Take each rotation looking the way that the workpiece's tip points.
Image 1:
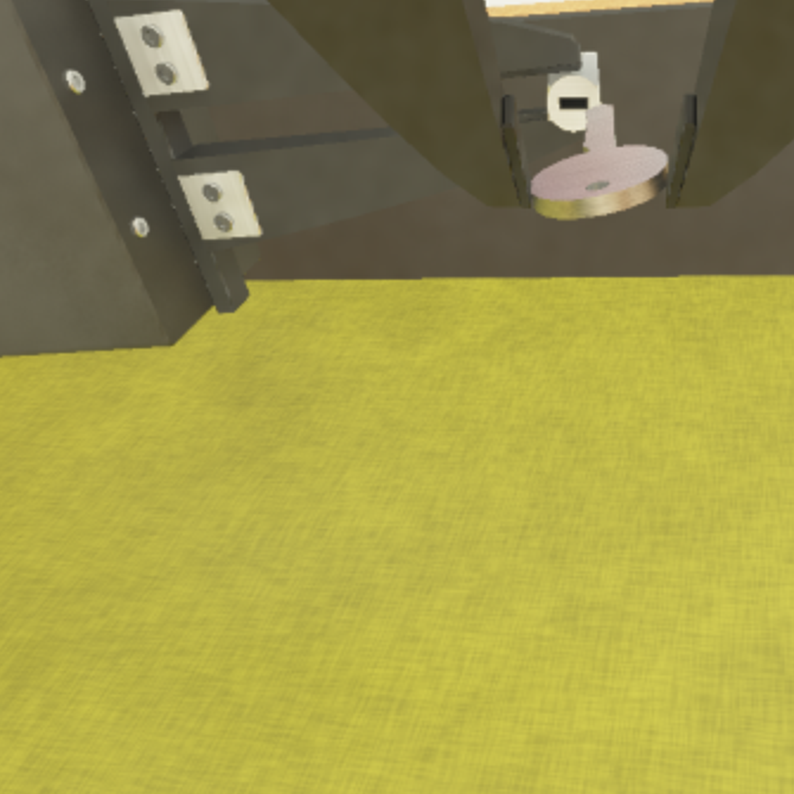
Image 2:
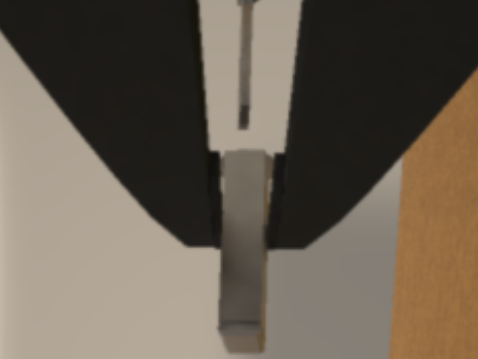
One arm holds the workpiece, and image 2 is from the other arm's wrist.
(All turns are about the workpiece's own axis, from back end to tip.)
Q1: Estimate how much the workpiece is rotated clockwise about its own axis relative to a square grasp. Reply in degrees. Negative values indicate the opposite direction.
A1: -11

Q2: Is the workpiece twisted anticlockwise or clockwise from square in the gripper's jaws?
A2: anticlockwise
